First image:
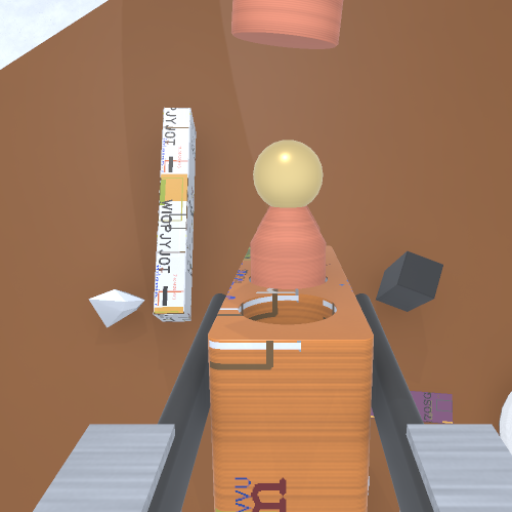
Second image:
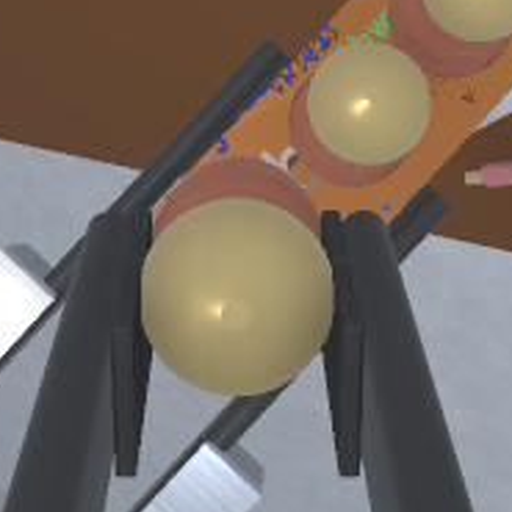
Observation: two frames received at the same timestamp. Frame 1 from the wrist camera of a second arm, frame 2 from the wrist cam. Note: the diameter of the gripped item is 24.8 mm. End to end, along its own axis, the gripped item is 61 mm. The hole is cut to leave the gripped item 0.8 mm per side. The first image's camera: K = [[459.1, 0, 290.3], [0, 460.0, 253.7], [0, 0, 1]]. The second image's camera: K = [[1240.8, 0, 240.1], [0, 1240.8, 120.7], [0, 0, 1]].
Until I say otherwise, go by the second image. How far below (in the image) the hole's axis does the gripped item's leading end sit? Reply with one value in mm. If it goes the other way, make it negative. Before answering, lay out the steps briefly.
Leading end at x=239, y=237, hole at x=250, y=232
Gap along the axis ≈ 65.5 mm
Pushed straight in, it lands at x=238, y=242
Its miss has a component of 9.8 px toward the bottom of the picture
Scale that way ≈ 4.89 px/mm
Offset = 9.8 / 4.89 = 2.0 mm
Answer: 2.0
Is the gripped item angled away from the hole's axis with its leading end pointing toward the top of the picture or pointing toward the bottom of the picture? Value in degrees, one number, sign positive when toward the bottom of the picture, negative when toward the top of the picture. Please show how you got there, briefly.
Leading end at x=239, y=237
50 mm back along its center line: x=236, y=296
If it were straight, that would be at x=240, y=229
The difference has a component of 66.8 px toward the bottom of the picture
At about 8.92 px/mm, that's 66.8 / 8.92 = 7.5 mm
Its tail end leans asin(7.5 / 50) = 9° that way, so its leading end points toward the top of the picture
Answer: -9
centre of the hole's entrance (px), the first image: x=287, y=307
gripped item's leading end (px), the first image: x=284, y=41
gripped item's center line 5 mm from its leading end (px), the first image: x=286, y=17
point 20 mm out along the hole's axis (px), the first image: x=287, y=233
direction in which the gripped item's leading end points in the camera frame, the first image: [-0.10, 0.95, 0.31]
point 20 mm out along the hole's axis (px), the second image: x=252, y=230
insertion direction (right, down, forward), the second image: [0.00, 0.11, 0.99]
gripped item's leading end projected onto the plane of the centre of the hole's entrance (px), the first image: x=285, y=311
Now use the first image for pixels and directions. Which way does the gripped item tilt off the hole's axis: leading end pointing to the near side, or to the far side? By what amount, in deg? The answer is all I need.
7° to the far side
